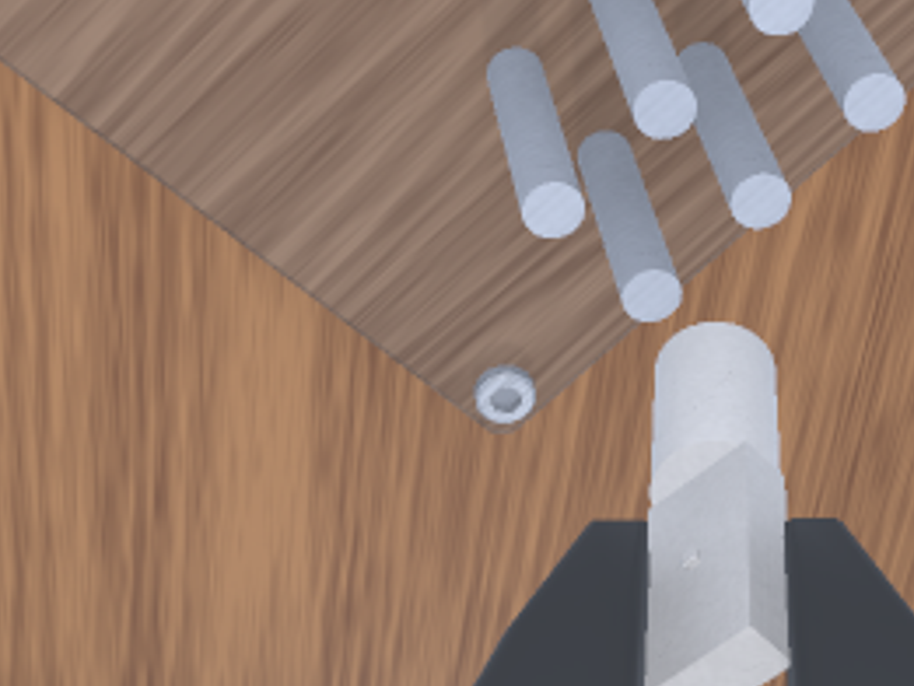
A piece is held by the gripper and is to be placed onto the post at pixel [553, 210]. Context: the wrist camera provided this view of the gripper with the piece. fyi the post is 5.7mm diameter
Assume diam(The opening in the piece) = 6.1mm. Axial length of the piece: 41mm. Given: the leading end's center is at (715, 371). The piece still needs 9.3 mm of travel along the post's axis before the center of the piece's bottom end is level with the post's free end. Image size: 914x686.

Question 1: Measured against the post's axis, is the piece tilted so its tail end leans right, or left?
left
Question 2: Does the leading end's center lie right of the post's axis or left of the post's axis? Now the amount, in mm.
right, 9.3 mm
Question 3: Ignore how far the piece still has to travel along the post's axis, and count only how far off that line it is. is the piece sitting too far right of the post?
yes
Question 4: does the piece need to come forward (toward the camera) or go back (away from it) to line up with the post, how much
forward, 15.6 mm
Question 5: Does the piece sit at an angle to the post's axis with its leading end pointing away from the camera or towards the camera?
away
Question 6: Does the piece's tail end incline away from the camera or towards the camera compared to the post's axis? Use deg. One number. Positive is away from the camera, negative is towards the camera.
-4
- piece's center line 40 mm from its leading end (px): (716, 669)
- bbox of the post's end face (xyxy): [522, 182, 584, 238]
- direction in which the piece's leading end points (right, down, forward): [0.00, -0.59, 0.81]
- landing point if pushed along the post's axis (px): (695, 316)
